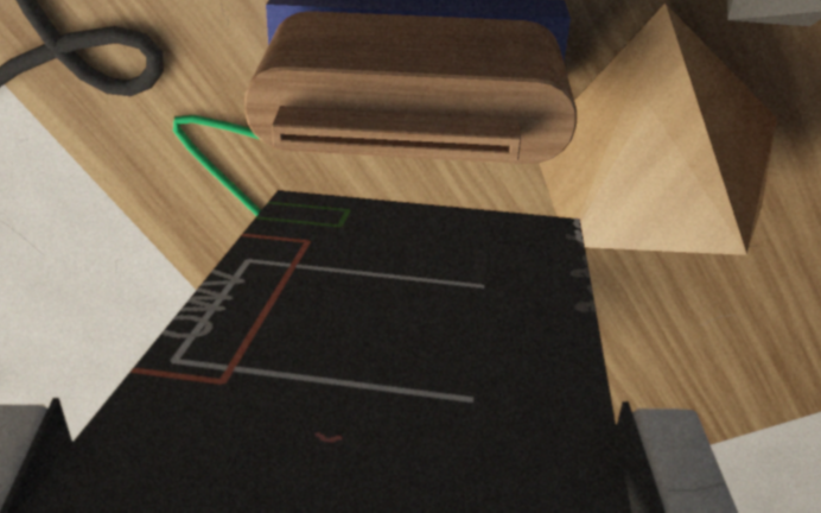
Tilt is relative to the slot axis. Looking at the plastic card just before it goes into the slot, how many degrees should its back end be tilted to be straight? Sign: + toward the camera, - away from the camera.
-12°
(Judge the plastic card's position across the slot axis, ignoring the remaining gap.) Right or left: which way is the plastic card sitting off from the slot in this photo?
right
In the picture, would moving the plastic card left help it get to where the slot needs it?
Yes
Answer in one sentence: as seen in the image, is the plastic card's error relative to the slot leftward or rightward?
Its error is rightward.
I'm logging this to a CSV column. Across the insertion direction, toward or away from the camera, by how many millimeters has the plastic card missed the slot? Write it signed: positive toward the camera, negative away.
16
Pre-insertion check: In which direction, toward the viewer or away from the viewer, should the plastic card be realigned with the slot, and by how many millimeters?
Away from the viewer, 16 mm
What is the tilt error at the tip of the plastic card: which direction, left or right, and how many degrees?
Right, 6°
